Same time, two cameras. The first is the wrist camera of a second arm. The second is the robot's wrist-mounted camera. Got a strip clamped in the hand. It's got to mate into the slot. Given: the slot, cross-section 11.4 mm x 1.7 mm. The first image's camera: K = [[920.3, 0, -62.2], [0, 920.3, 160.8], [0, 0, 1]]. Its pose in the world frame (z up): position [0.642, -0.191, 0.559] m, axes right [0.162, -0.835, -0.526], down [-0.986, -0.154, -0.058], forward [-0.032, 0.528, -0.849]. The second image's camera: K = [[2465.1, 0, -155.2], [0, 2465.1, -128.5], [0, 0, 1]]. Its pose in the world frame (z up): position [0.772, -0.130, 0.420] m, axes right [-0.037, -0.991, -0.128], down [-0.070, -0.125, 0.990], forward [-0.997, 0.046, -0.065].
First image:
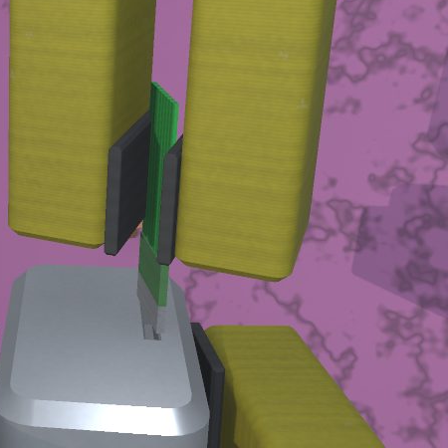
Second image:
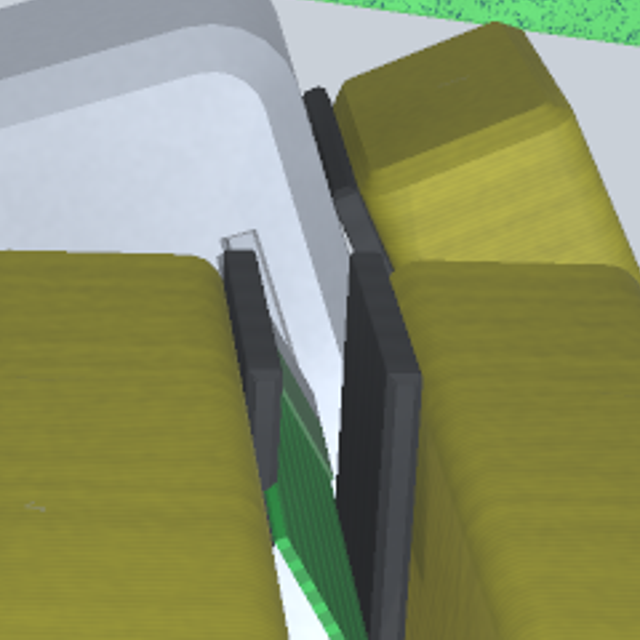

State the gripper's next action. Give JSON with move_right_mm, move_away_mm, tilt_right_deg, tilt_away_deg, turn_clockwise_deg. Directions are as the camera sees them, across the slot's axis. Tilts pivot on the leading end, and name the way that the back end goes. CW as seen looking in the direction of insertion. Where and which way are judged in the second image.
{"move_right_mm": 0.0, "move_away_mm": 0.1, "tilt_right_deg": -1, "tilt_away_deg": -1, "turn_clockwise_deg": 11}
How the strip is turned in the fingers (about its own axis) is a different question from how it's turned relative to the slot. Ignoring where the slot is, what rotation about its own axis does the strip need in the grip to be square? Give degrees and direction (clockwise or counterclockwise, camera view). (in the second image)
29.2° clockwise
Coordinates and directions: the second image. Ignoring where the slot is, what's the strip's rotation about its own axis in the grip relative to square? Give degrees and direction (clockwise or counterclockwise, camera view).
29.2° counterclockwise
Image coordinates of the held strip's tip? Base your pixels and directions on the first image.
[150, 313]
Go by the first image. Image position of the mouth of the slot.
[149, 318]
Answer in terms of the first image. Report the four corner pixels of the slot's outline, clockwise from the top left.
[141, 299], [153, 300], [159, 339], [146, 338]
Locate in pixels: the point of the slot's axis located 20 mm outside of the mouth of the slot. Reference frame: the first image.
[157, 182]
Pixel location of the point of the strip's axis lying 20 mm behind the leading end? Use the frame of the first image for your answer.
[158, 177]
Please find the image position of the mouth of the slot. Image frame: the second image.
[265, 322]
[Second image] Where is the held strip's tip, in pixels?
[265, 325]
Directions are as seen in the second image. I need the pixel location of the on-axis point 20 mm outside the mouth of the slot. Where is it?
[298, 489]
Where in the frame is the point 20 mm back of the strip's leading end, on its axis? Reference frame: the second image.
[303, 500]
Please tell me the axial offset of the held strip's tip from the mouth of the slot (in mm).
0.7
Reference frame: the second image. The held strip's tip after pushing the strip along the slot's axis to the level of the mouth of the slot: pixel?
[264, 320]
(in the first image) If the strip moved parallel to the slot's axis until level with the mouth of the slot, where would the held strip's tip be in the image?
[149, 318]
